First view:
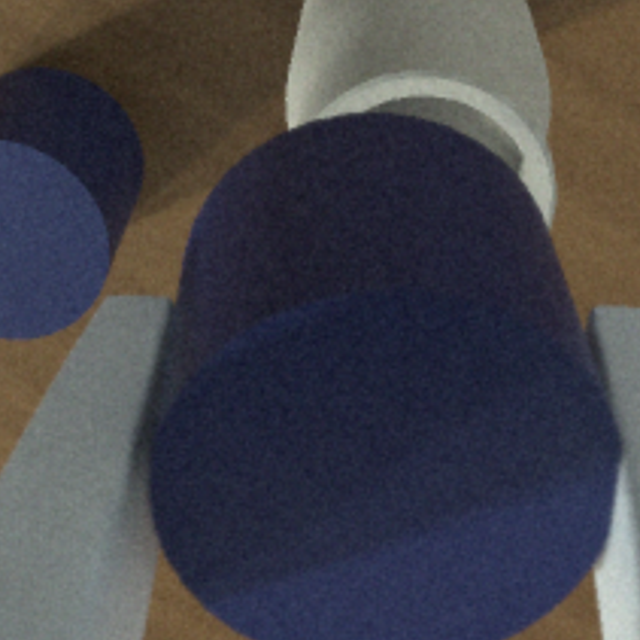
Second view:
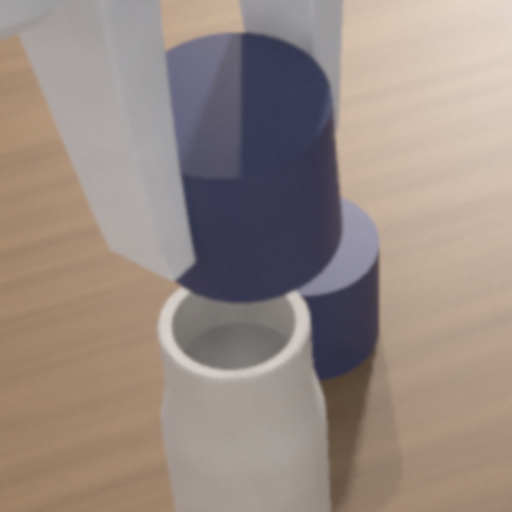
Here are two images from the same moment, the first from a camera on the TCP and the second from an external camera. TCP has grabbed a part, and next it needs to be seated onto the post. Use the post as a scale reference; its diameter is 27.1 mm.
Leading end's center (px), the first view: [369, 286]
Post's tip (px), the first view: [421, 200]
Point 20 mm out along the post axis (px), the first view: [425, 299]
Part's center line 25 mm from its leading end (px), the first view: [384, 457]
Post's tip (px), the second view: [233, 322]
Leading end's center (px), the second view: [248, 230]
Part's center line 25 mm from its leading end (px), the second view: [232, 125]
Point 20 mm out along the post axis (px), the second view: [225, 244]
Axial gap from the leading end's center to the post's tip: 19.7 mm
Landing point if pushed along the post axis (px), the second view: [255, 308]
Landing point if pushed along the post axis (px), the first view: [373, 190]
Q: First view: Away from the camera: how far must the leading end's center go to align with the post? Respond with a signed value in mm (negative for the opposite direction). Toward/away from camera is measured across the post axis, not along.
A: +1.1
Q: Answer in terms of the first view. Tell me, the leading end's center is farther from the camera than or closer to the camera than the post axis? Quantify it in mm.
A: Closer, 1.1 mm
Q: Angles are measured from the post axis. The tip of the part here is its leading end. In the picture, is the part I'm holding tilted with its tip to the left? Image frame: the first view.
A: Yes
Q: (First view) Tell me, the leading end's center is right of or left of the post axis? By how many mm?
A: Left, 4.9 mm
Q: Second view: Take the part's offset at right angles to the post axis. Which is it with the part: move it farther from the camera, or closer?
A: Move it closer to the camera, 2.9 mm.
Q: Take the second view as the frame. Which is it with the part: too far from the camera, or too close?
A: Too far from the camera, 2.9 mm.
